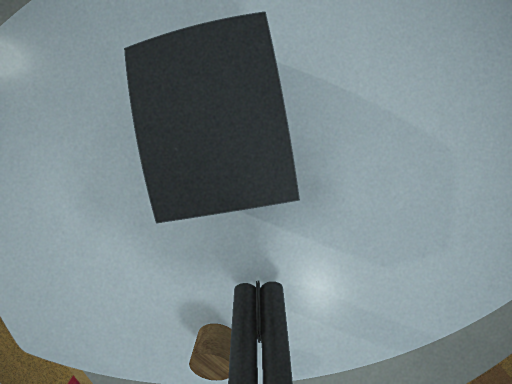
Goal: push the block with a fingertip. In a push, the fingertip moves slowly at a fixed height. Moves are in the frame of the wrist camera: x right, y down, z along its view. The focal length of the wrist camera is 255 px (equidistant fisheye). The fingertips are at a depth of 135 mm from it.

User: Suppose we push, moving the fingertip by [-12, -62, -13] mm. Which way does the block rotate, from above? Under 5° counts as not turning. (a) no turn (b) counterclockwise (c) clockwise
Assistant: a
